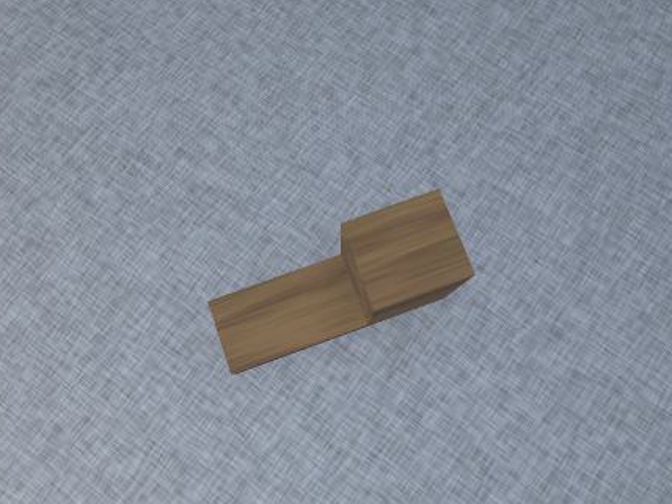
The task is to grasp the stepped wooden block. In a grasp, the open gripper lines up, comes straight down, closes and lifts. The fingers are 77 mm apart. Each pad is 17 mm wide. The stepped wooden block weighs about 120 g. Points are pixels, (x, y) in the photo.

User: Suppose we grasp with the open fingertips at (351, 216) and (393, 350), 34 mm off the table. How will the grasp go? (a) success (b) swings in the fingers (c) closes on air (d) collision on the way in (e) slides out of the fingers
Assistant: a
